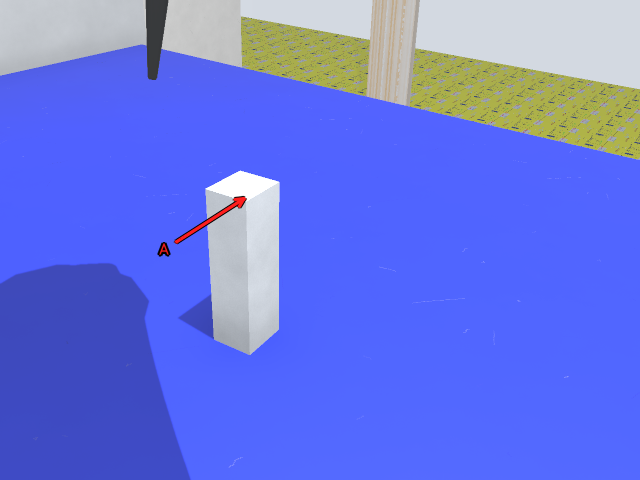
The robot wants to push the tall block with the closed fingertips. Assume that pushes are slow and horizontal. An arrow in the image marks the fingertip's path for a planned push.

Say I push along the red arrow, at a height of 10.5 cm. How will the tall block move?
It starts to tip over.
